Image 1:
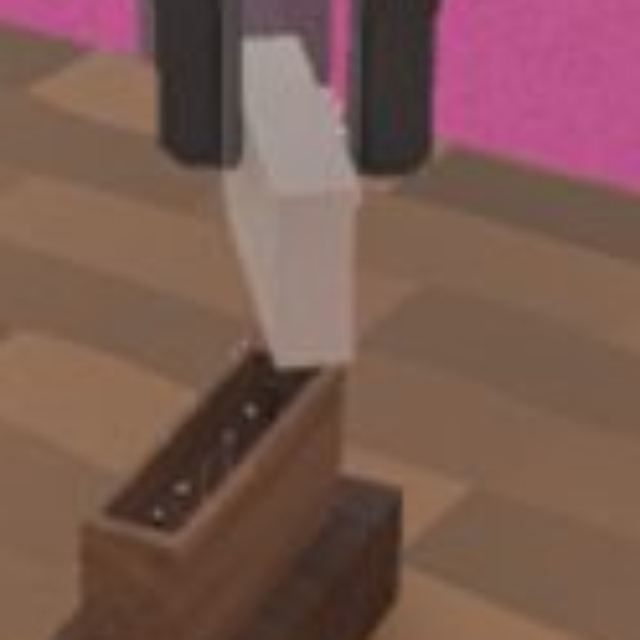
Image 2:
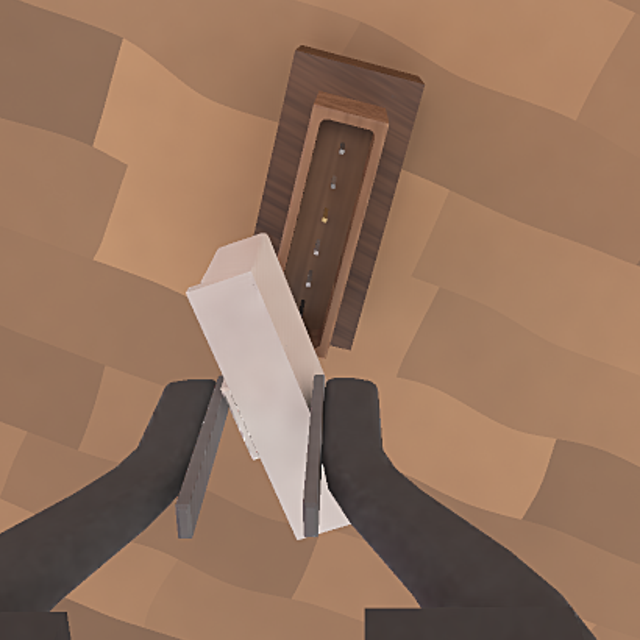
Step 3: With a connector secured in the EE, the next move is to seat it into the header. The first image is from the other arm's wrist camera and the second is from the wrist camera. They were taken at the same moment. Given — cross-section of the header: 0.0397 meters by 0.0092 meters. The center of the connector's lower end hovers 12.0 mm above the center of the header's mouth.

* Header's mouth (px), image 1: [217, 436]
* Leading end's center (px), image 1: [286, 283]
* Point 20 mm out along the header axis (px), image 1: [216, 278]
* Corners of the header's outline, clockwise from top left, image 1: [255, 348], [326, 364], [175, 535], [99, 515]
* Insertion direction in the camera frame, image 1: [0.04, 0.80, 0.60]
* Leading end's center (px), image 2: [286, 349]
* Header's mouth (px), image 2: [320, 239]
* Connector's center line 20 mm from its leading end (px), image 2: [276, 410]
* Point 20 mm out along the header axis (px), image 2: [313, 278]
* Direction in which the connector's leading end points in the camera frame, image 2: [-0.01, -0.33, 0.94]
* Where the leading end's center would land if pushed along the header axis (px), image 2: [292, 320]
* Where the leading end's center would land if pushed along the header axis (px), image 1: [284, 374]

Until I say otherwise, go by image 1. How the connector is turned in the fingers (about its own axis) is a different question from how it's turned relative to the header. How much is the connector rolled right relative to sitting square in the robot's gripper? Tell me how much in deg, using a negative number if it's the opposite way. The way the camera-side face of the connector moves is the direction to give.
19

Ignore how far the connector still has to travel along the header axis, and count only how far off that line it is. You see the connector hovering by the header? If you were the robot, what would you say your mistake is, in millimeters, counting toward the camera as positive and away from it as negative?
-13.7 mm

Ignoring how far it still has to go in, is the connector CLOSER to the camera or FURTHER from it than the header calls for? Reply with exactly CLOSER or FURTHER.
FURTHER

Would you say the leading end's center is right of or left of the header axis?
Right

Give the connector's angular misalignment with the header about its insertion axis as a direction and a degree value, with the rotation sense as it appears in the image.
anticlockwise 34 deg

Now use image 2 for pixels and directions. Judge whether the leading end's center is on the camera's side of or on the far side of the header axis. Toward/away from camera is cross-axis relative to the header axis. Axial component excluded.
Far side
